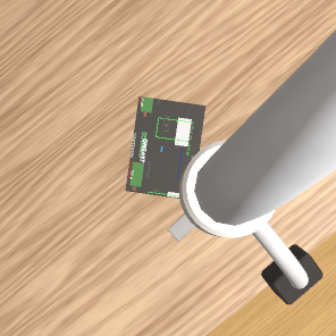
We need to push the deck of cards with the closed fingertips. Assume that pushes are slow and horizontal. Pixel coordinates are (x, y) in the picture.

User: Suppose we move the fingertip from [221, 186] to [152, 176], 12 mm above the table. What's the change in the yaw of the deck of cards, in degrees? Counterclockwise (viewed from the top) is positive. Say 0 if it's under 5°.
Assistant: -42
